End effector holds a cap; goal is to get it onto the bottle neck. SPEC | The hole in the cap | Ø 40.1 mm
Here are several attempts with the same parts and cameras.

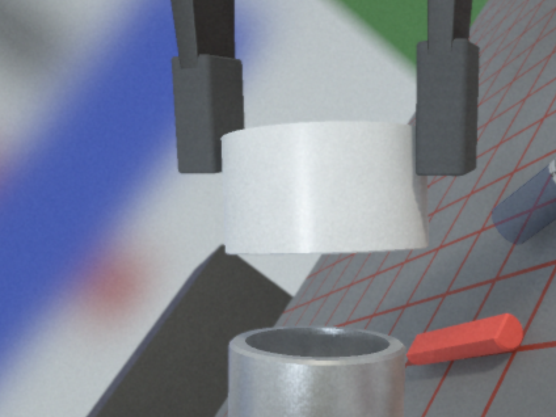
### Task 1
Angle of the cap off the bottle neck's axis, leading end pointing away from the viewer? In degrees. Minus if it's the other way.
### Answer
-2.2
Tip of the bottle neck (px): [317, 341]
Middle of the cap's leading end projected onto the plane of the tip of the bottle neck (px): [324, 339]
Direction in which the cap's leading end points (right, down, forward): [0.03, 1.00, 0.06]

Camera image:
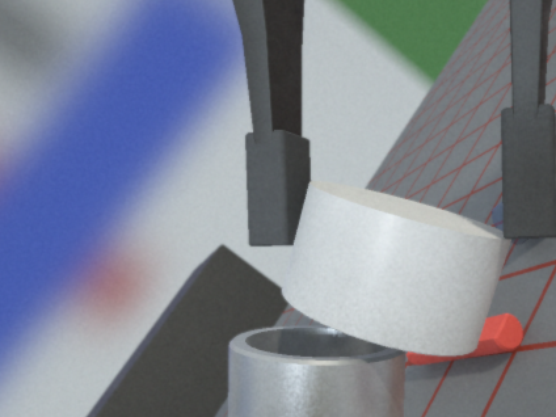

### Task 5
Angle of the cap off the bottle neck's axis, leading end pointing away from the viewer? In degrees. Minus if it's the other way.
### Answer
5.9
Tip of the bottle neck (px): [317, 341]
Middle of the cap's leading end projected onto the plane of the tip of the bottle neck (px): [377, 340]
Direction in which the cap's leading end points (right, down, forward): [-0.25, 0.95, 0.20]

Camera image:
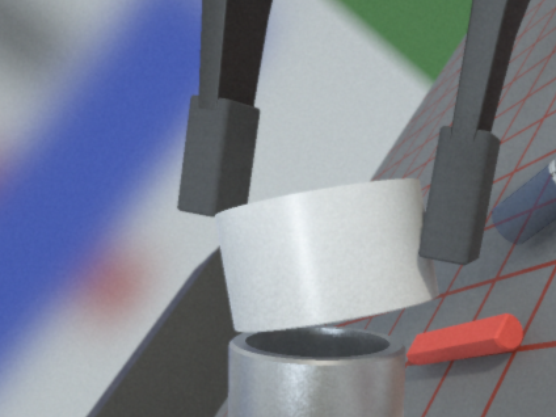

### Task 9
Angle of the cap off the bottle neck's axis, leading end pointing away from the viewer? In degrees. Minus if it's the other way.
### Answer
-4.3
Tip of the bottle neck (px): [317, 341]
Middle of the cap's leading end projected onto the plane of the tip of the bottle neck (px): [335, 343]
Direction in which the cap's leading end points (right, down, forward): [0.17, 0.99, 0.02]

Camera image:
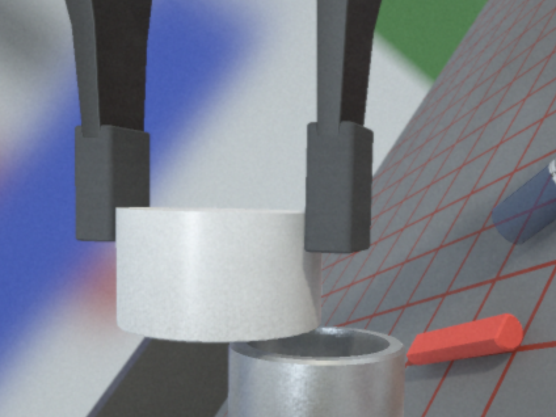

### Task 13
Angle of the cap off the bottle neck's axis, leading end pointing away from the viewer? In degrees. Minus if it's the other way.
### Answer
0.1
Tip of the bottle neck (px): [317, 341]
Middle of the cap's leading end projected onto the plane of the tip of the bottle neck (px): [220, 337]
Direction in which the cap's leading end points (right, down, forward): [-0.02, 0.99, 0.10]

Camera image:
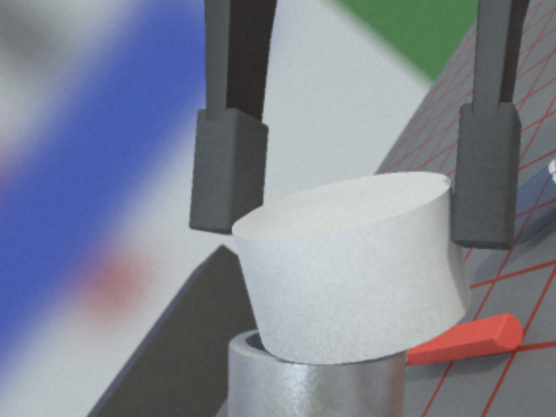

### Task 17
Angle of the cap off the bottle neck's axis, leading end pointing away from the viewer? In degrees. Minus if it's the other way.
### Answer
12.5
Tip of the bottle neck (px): [317, 341]
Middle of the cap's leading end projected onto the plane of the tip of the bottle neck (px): [363, 348]
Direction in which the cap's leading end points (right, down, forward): [0.22, 0.93, 0.29]

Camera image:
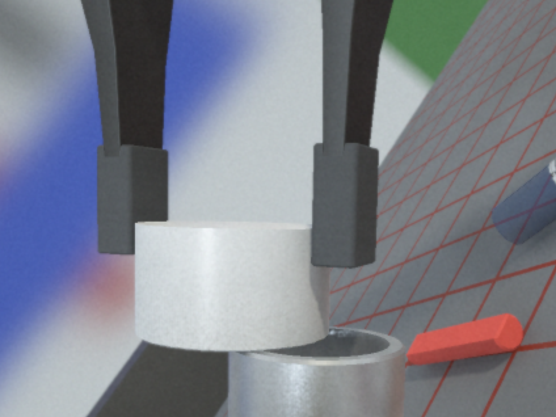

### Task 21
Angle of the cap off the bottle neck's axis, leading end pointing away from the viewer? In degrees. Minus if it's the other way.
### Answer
0.0
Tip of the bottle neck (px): [317, 341]
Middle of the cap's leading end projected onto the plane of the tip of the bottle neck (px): [233, 331]
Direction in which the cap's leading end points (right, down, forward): [-0.02, 1.00, 0.10]
